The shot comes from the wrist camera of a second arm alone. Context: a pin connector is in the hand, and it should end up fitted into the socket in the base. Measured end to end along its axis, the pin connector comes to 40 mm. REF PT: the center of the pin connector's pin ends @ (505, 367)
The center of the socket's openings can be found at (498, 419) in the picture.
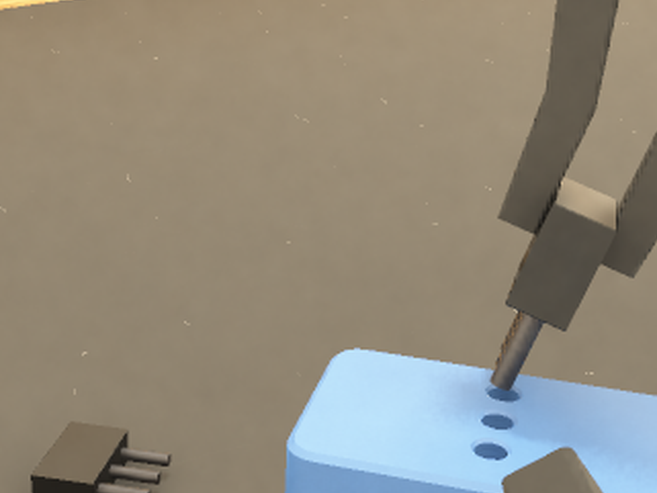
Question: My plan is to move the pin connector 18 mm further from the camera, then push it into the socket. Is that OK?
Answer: Not yet. That move goes the wrong way. Swing the pin connector's top 17 degrees to the left and 9 degrees nearer to the camera, pivoting on its lower end. Move the pin connector 18 mm nearer to the camera. Then slide it straight in.
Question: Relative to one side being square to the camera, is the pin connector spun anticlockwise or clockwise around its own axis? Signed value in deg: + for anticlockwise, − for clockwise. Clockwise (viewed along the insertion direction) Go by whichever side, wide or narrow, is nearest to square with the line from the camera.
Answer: +3
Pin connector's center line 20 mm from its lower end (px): (545, 286)
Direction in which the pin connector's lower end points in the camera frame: [-0.36, 0.85, 0.38]
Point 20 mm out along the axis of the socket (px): (510, 331)
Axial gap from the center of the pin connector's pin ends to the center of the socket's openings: 3 mm
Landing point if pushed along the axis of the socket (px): (503, 379)
